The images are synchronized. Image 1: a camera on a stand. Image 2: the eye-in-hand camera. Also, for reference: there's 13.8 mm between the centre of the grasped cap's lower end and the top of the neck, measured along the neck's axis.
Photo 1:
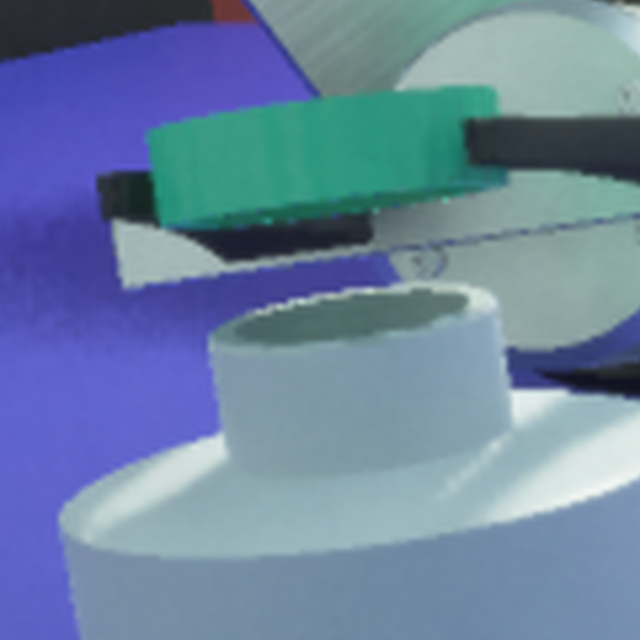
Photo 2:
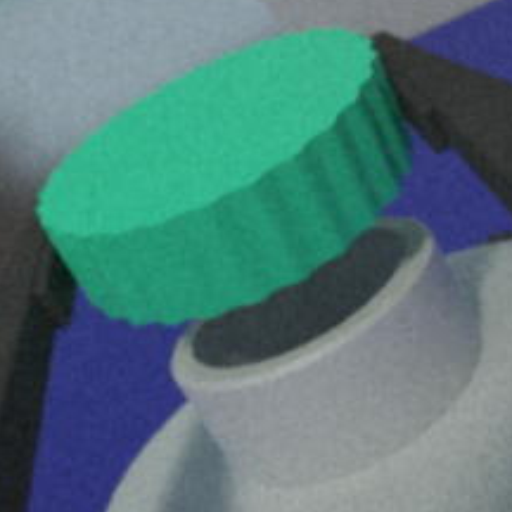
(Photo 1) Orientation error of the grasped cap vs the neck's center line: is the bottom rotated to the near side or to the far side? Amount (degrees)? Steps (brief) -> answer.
If it were straight, the grasped cap would be seen about 81° from end-on
It's seen about 93° from end-on
Its tail end leans 93 - 81 = 12° to the far side, so its bottom points to the near side
Answer: 12 degrees to the near side
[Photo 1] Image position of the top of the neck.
(352,315)
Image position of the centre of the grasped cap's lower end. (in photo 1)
(336,206)
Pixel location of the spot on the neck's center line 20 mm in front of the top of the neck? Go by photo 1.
(328,157)
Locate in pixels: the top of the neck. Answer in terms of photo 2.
(296,294)
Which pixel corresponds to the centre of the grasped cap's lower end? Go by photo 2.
(244,203)
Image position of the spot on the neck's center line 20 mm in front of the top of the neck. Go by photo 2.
(219,159)
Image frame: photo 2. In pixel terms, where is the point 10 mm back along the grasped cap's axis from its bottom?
(208,135)
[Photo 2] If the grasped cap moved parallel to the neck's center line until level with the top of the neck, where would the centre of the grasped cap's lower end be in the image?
(296,295)
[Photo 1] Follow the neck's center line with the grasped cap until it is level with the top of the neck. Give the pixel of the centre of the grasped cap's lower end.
(352,315)
